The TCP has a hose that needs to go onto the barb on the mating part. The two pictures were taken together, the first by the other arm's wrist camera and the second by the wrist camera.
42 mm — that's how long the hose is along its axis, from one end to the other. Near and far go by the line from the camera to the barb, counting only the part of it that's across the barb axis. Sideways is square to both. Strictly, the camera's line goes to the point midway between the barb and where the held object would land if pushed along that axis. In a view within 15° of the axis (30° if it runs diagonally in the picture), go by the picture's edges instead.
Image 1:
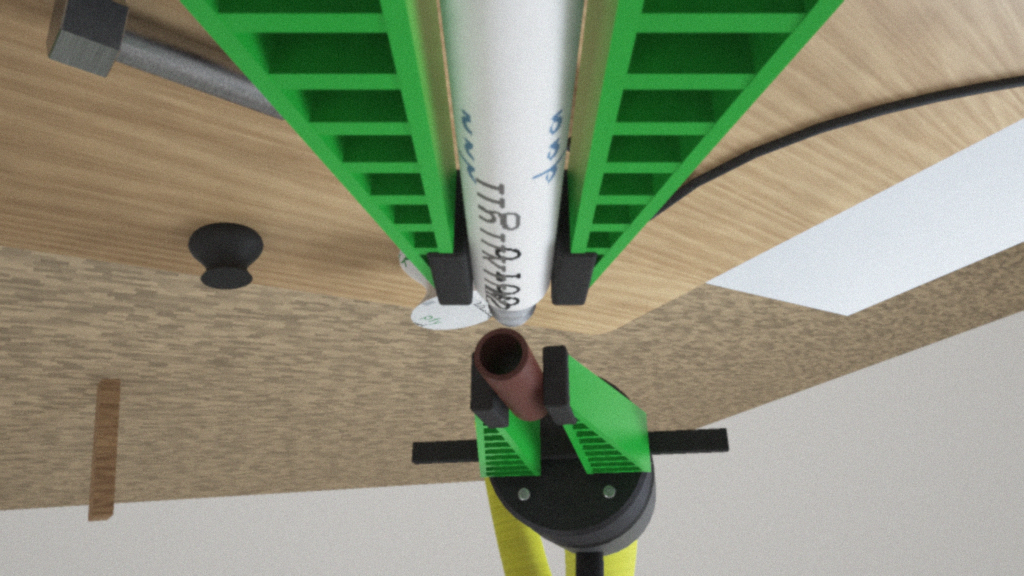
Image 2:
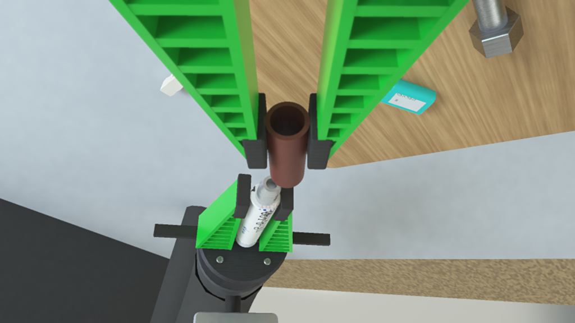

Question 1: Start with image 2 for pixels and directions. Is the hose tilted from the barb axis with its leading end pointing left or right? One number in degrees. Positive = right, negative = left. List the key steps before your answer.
Leading end at (287, 172)
30 mm back along its center line: (287, 138)
If it were straight, that would be at (305, 139)
The difference has a component of 16.2 px left
At about 2.92 px/mm, that's 16.2 / 2.92 = 5.5 mm
Its tail end leans asin(5.5 / 30) = 11° that way, so its leading end points right
Answer: 11

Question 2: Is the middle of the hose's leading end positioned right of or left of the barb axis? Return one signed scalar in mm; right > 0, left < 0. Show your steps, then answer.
Leading end at (287, 172), barb at (271, 183)
Gap along the axis ≈ 21.5 mm
Pushed straight on, it lands at (277, 190)
Its miss has a component of 8.0 px right
Scale that way ≈ 2.15 px/mm
Offset = 8.0 / 2.15 = 3.7 mm
Answer: 3.7

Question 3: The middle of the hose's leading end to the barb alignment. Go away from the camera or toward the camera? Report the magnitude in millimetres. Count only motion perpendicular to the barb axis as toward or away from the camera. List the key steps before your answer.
Image 2: leading end at (287, 172), barb at (271, 183)
Image 1: leading end at (500, 353), barb at (511, 309)
Let g be the gap along the axis, d the offset away from image 2's camera, and s the offset to the right in image 2
s ≈ 3.7 mm
In image 2 it looks 7.0 mm out along the axis: 0.39 g + 0.92 d - 0.02 s = 7.0
In image 1 it looks 11.1 mm out along the axis: 0.39 g - 0.84 d + 0.38 s = 11.1
Solving: g = 21.7 mm, d = -1.5 mm
Answer: Away, 1.5 mm

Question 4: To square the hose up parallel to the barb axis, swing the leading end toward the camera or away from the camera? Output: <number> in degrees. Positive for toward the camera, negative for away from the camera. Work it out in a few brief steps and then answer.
Leading end at (287, 172)
30 mm back along its center line: (287, 138)
If it were straight, that would be at (305, 139)
The difference has a component of 6.5 px toward the camera
At about 2.51 px/mm, that's 6.5 / 2.51 = 2.6 mm
Its tail end leans asin(2.6 / 30) = 5° that way, so its leading end points away from the camera
Answer: 5

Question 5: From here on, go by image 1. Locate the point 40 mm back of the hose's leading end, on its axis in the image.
(529, 396)

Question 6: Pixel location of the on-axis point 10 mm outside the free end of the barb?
(511, 326)

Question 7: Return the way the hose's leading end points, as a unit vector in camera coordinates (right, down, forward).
[-0.20, -0.41, -0.89]

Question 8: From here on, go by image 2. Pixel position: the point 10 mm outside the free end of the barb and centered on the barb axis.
(275, 175)

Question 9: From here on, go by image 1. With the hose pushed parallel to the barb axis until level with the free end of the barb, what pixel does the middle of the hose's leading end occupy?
(499, 321)
